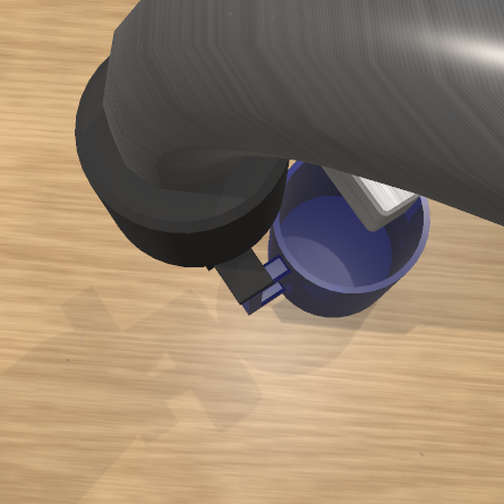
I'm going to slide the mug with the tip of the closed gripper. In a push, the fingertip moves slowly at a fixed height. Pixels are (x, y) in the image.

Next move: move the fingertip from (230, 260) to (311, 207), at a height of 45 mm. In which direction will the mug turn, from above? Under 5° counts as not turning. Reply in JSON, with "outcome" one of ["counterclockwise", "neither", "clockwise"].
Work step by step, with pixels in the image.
In the image, it goes mostly right.
The center of mass is at (331, 244).
The push's line passes above the center of mass.
Pushing right, above the center of mass, turns it clockwise.
Answer: {"outcome": "clockwise"}
